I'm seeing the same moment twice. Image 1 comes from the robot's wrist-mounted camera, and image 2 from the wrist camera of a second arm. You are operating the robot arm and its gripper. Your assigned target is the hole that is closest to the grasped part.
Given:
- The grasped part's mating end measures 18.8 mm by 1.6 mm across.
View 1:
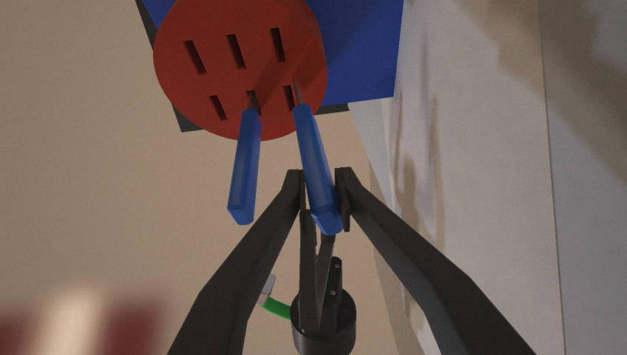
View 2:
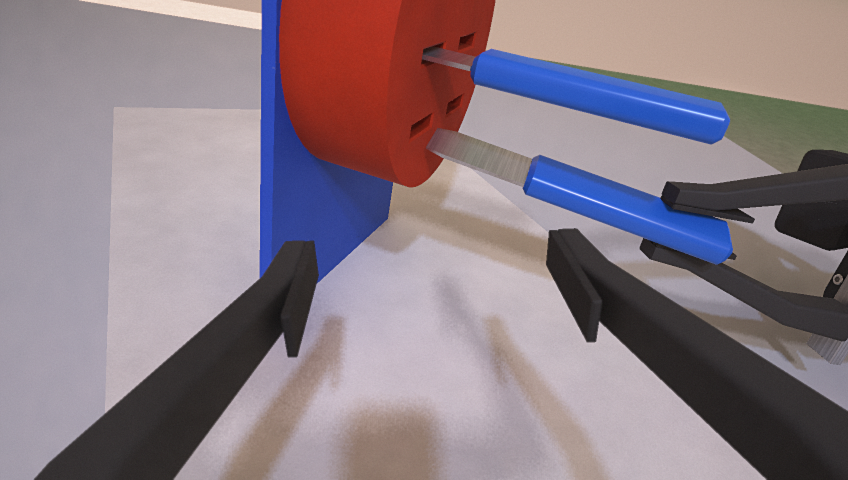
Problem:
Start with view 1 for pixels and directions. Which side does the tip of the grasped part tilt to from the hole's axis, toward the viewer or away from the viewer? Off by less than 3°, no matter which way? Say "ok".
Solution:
Away
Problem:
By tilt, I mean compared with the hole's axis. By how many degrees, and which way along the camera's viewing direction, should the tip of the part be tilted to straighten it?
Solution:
8° toward the camera
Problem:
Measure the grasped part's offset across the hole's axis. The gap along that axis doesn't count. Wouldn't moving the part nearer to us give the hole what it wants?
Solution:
No
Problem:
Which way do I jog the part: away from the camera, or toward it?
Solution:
away
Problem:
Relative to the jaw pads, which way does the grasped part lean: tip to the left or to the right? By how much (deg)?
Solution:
Left, 6°
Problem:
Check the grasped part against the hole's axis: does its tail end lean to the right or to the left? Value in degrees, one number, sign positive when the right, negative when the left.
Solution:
+5
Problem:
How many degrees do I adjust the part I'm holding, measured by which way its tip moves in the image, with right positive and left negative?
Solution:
5°
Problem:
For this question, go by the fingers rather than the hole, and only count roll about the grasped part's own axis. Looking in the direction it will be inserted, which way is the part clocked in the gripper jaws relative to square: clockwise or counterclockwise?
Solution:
Counterclockwise
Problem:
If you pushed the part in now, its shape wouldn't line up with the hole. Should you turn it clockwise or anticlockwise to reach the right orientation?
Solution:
Turn it clockwise.
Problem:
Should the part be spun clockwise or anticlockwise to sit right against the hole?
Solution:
clockwise
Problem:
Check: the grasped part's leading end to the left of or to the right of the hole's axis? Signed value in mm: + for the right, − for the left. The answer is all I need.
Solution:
+5.4
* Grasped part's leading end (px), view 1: (297, 84)
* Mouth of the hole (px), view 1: (290, 99)
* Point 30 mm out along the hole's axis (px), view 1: (290, 126)
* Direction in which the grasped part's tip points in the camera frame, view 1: [-0.15, -0.67, 0.73]
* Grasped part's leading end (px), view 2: (431, 137)
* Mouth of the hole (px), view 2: (422, 126)
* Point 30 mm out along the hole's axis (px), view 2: (497, 148)
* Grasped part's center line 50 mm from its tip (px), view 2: (549, 180)
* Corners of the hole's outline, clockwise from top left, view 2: (412, 127), (433, 113), (431, 126), (409, 140)
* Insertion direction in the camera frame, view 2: [-0.92, -0.31, 0.24]
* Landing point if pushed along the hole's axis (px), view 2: (429, 137)
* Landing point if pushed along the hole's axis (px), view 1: (297, 84)
